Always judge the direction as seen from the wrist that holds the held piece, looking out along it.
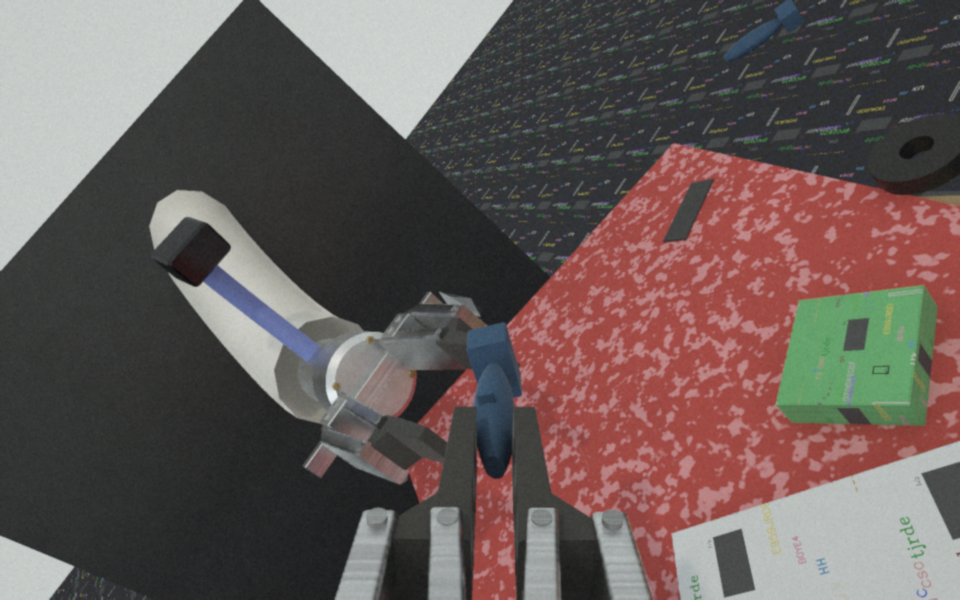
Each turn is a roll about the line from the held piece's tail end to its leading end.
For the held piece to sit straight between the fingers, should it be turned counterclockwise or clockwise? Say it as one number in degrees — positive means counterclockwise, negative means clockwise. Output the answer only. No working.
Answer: -15

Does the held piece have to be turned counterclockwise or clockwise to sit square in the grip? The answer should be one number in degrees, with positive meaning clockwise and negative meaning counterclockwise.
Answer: +15
